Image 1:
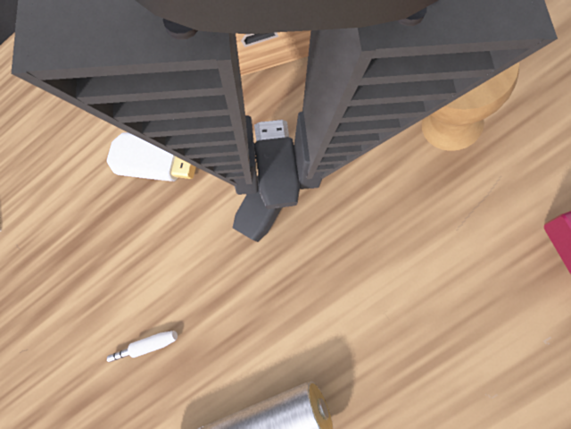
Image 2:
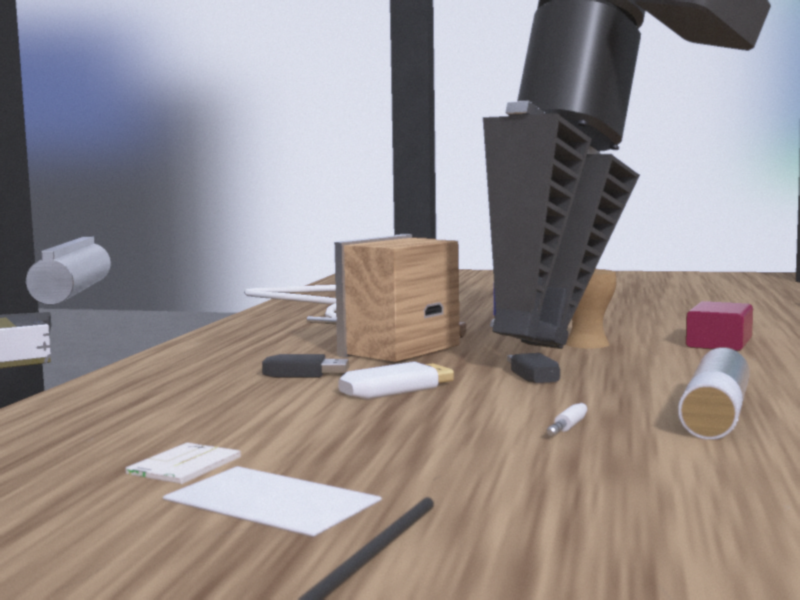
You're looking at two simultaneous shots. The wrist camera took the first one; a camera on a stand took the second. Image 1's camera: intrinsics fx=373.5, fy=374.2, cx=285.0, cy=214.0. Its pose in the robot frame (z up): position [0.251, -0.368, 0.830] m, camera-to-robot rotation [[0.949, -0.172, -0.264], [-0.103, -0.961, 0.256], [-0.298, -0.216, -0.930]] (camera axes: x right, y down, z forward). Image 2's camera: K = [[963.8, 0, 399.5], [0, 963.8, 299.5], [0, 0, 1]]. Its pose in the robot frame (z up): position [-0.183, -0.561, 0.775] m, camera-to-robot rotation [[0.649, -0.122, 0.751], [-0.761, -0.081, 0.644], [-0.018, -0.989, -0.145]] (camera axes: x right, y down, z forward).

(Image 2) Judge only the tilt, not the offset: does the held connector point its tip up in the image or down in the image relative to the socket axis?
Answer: Up
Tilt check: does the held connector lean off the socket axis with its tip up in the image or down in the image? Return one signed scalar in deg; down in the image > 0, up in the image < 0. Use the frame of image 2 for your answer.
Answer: -3.0
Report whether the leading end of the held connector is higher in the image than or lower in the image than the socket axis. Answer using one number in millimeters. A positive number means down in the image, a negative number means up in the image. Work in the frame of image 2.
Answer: 3.8
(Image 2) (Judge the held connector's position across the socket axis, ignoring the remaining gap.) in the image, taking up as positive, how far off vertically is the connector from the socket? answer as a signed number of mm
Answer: -3.8 mm
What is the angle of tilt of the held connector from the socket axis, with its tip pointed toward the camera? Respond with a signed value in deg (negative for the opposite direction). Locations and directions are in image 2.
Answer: 1.7
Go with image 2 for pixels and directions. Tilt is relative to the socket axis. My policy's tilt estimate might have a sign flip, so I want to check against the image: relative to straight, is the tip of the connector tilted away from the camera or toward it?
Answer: The tip is tilted toward the camera.
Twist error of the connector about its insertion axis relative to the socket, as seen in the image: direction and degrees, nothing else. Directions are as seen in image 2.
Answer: clockwise 19.6°
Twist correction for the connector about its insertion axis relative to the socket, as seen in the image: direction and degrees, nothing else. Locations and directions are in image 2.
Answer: counterclockwise 19.6°
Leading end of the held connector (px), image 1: (270, 123)
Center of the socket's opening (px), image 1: (258, 36)
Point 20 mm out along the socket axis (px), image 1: (262, 75)
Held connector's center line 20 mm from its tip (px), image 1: (276, 167)
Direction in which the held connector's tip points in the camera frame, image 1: [-0.14, -0.97, 0.21]
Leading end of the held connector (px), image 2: (497, 324)
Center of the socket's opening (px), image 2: (433, 309)
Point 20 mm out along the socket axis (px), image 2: (464, 313)
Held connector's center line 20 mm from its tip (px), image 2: (531, 330)
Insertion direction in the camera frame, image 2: [-0.76, -0.08, 0.64]
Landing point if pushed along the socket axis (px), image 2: (433, 317)
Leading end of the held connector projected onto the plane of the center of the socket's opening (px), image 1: (262, 42)
